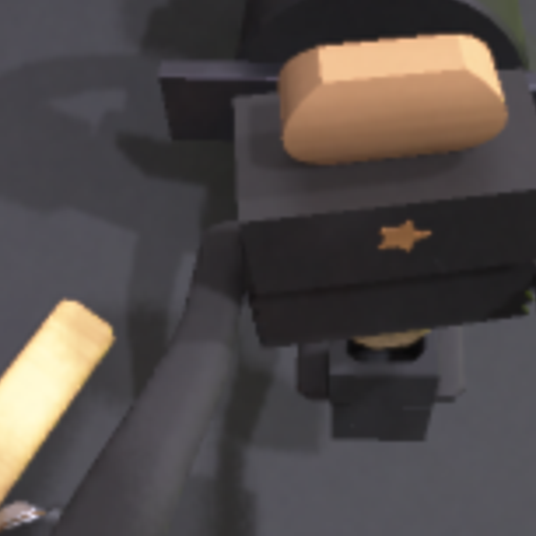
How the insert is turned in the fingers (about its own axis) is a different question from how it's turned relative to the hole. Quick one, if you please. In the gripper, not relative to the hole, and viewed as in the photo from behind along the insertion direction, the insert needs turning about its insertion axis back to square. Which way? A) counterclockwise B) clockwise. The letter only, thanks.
B
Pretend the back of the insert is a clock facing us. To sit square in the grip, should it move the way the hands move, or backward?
It should move the way the hands move, 8°.
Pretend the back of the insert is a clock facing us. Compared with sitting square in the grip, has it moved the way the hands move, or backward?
It has moved backward, 8°.
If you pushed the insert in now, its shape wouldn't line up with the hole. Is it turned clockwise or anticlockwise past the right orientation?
It's turned anticlockwise past it.
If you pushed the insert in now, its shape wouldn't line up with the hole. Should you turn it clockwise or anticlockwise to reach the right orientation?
Turn it clockwise.
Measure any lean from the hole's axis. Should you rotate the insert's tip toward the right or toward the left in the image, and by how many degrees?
Toward the left, 2°
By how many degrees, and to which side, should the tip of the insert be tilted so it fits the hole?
2° to the left
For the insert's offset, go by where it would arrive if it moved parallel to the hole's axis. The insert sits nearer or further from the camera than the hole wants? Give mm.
Nearer, 9 mm.
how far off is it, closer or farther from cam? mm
closer, 9 mm
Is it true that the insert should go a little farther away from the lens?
Yes
